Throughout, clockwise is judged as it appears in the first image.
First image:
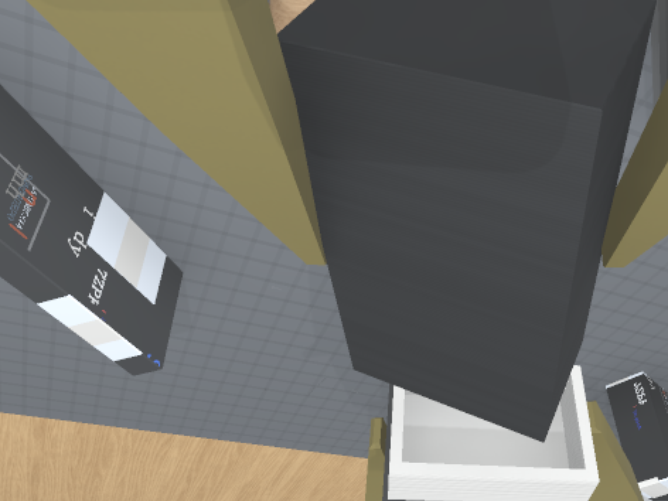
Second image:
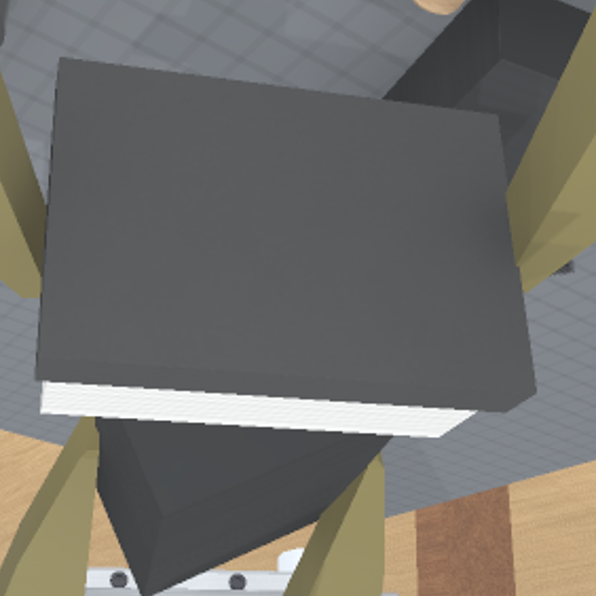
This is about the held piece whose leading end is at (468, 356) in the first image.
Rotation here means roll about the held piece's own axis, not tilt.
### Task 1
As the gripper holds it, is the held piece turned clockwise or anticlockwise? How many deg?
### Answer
clockwise, 24 degrees
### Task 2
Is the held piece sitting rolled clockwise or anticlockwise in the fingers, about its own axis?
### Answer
clockwise
